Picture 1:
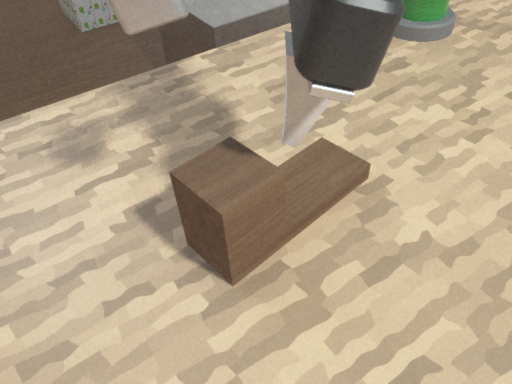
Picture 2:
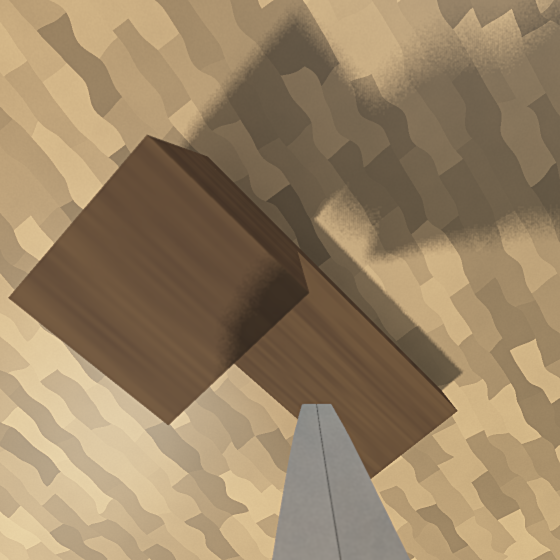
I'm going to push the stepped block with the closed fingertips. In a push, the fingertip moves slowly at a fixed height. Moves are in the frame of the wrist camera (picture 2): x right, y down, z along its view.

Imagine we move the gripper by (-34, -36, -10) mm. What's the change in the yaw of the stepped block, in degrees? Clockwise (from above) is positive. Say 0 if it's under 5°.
0

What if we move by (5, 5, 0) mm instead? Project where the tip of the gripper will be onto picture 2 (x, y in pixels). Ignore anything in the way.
(331, 430)

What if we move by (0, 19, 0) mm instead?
(315, 479)

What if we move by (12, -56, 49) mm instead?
(331, 241)
